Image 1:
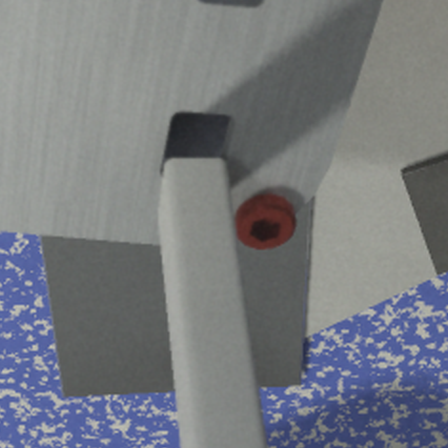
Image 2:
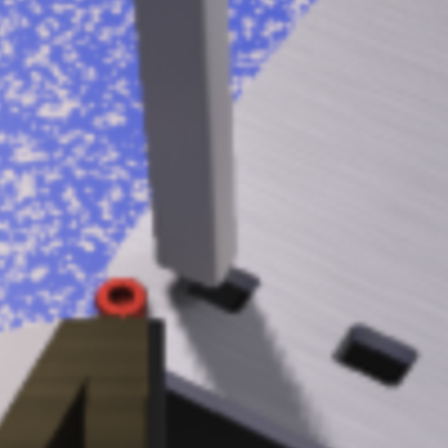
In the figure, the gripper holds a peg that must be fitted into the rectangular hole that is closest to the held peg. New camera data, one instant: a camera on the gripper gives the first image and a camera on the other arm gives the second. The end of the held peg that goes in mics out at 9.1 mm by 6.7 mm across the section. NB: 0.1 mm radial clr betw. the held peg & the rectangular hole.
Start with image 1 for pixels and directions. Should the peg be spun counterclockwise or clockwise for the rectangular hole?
Clockwise
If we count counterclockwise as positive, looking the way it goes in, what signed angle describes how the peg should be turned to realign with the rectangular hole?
-3.3°
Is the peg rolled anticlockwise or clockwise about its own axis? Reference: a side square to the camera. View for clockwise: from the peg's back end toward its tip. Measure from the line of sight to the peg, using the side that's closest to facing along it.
clockwise
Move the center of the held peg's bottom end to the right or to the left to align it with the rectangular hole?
right
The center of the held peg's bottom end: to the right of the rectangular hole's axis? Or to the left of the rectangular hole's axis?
left
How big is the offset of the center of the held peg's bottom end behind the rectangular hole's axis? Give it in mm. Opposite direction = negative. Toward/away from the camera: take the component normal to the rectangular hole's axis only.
3.2
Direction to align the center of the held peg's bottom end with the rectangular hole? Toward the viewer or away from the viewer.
toward
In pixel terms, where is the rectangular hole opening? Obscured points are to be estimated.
(196, 148)
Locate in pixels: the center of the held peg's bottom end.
(191, 189)
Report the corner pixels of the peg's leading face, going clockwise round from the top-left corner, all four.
(165, 156), (227, 156), (216, 221), (156, 221)
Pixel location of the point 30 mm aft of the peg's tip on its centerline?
(216, 394)
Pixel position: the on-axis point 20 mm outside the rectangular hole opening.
(202, 276)
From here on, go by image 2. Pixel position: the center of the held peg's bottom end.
(196, 258)
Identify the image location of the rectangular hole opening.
(219, 283)
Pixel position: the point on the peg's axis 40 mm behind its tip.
(183, 45)
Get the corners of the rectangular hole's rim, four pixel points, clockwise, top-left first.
(201, 250), (264, 279), (237, 317), (173, 287)
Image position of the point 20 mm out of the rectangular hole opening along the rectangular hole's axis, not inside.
(219, 178)
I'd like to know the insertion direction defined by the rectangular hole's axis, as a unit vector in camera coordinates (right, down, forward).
[0.03, 0.70, 0.72]
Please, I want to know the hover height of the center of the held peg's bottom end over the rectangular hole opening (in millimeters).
2.9 mm
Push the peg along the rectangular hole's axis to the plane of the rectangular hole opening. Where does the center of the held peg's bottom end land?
(196, 272)
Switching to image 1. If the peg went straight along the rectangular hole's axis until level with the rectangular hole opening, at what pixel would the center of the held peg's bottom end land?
(190, 172)
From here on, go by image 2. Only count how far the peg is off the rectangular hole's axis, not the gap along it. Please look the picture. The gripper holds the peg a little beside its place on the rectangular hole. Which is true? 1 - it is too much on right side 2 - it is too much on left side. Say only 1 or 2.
2
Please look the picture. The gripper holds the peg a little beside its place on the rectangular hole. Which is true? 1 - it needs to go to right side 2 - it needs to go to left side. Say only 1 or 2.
1
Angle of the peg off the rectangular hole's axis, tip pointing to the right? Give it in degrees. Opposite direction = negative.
1.6
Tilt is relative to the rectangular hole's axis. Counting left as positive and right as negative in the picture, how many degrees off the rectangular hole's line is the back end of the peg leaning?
1.6°
